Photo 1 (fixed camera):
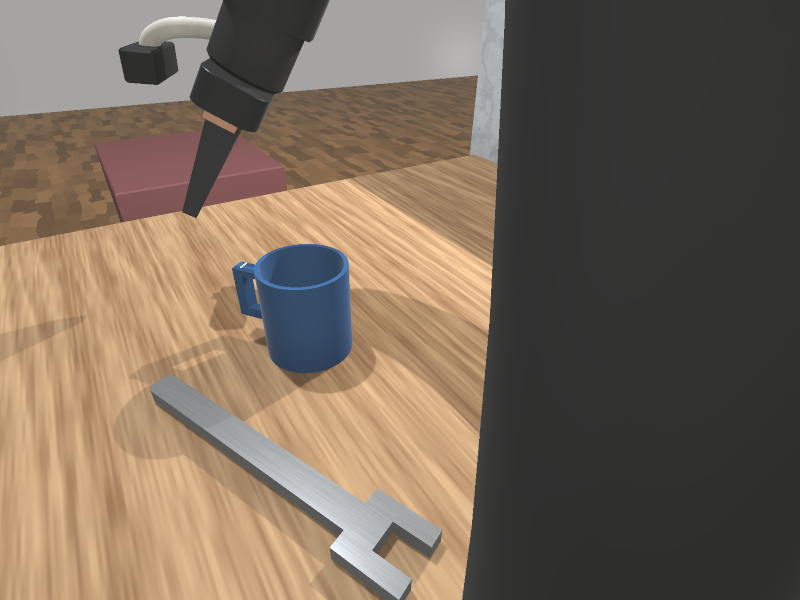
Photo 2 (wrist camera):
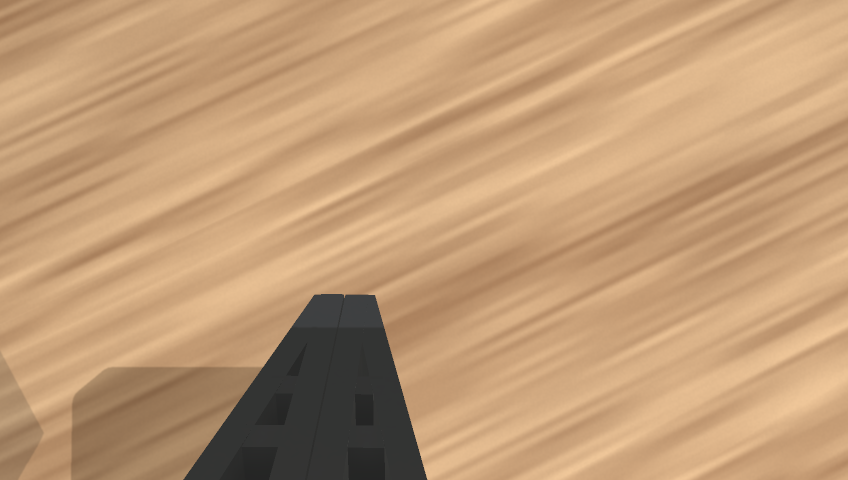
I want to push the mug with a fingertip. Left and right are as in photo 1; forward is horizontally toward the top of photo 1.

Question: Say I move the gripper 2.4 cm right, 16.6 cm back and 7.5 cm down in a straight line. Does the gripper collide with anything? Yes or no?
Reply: Yes
